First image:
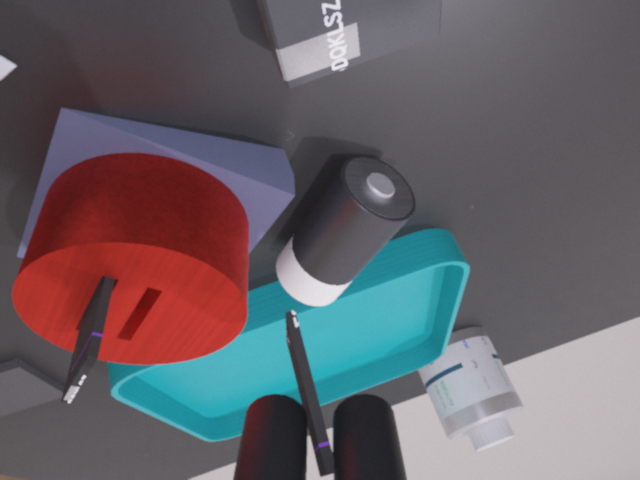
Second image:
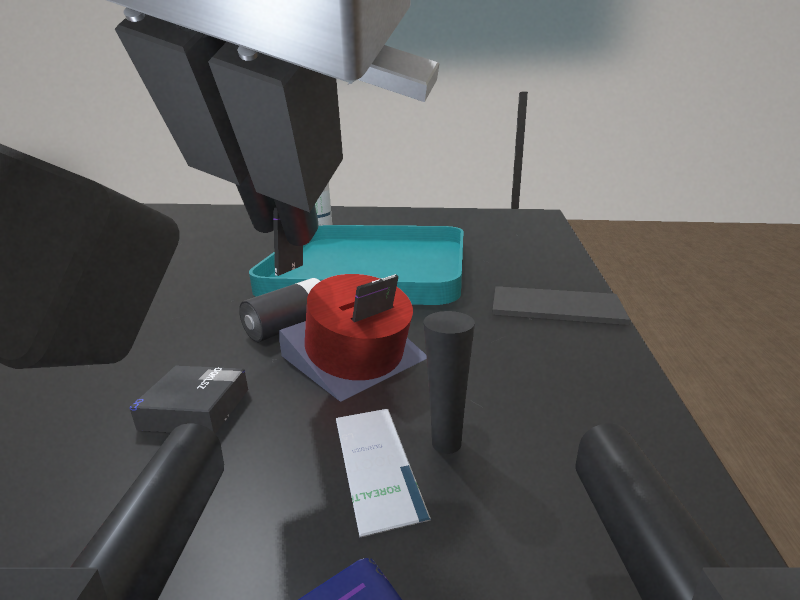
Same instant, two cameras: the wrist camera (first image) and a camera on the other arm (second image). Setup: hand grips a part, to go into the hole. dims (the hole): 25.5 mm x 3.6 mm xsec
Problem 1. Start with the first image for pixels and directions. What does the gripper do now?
Tilt the part's rear end 14 deg left and 13 deg closer to the camera, pivoting on its leading end. Twist it 31 deg clockwise, as seen from its rear end. Move the part 0.035 m left and 0.014 m farther from the camera. Then push it straight in.

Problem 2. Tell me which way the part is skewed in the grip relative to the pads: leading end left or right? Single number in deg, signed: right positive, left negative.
-15
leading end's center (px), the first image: (290, 326)
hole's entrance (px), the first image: (138, 315)
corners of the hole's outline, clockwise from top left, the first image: (147, 287), (163, 290), (130, 340), (116, 338)
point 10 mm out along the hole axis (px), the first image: (132, 352)
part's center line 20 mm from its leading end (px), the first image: (312, 415)
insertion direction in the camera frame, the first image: [-0.07, -0.77, 0.64]
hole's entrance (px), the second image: (361, 301)
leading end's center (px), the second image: (289, 270)
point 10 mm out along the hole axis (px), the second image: (363, 285)
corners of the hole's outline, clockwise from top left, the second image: (338, 307), (378, 293), (382, 297), (342, 311)
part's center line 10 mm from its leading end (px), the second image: (289, 250)
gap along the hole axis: 0.010 m
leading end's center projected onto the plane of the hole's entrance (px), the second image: (289, 286)
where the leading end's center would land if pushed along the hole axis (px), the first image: (288, 291)

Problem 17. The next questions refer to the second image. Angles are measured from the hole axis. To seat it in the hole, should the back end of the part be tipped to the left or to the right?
right
